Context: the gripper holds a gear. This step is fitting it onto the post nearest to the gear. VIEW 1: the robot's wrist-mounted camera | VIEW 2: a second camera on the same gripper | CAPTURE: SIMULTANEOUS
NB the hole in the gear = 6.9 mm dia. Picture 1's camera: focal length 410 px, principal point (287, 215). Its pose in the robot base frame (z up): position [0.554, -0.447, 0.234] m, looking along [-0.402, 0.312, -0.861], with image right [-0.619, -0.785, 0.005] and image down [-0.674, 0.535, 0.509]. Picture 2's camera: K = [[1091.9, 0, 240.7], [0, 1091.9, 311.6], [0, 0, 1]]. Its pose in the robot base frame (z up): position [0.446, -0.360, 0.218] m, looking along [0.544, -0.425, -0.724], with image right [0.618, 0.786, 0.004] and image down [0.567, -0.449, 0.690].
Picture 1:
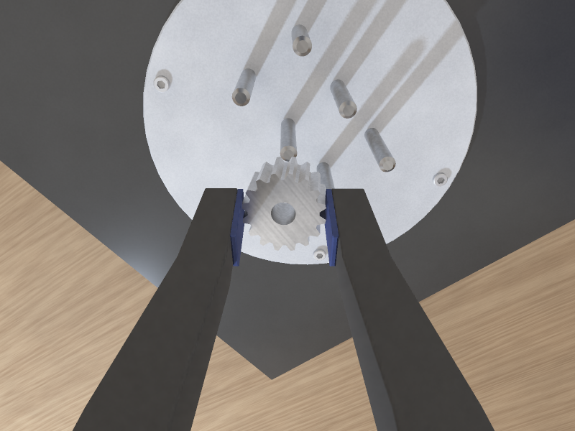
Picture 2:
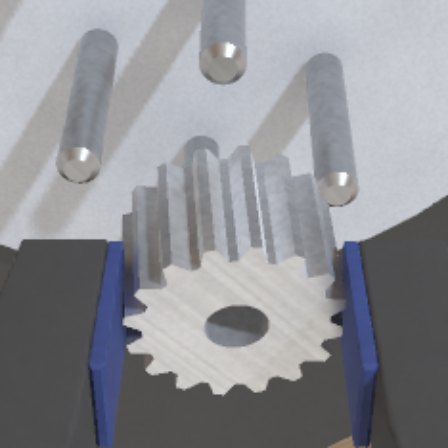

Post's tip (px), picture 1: (288, 154)
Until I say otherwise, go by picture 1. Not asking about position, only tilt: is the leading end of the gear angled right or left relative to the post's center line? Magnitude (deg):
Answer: Right, 4°
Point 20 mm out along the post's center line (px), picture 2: (221, 155)
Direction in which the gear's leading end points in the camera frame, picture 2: [-0.08, -0.75, 0.65]
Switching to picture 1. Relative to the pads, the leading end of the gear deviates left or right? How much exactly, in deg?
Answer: Right, 5°
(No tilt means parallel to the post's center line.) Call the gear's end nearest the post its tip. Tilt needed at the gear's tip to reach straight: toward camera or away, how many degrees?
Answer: Toward, 5°
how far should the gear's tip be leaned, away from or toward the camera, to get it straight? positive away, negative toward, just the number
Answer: -5°
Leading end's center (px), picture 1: (287, 193)
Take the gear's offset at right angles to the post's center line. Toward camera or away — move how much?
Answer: 1 mm away from the camera.
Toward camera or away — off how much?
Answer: 1 mm toward the camera.
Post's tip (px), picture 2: (222, 69)
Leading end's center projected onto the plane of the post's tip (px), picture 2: (227, 73)
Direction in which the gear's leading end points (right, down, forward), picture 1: [0.07, -0.43, 0.90]
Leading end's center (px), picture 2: (226, 225)
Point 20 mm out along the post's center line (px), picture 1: (289, 177)
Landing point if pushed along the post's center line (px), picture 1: (286, 153)
